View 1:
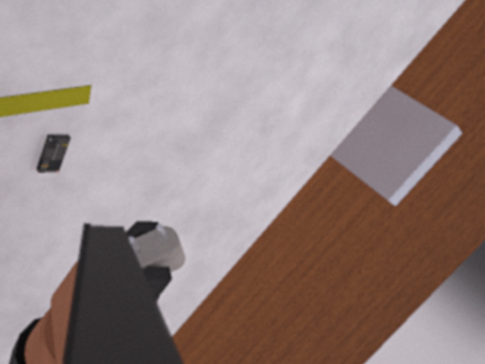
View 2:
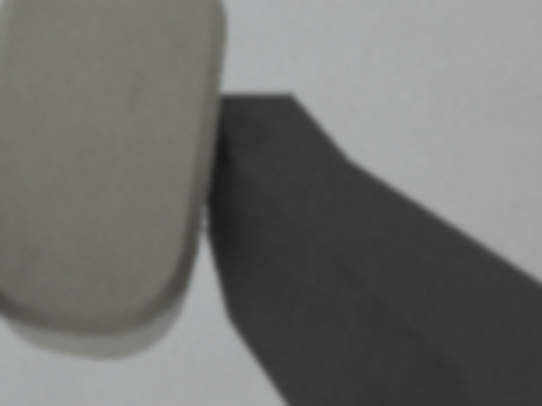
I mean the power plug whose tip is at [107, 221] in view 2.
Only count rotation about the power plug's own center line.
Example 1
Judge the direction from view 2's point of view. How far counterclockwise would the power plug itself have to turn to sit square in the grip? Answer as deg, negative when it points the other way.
10
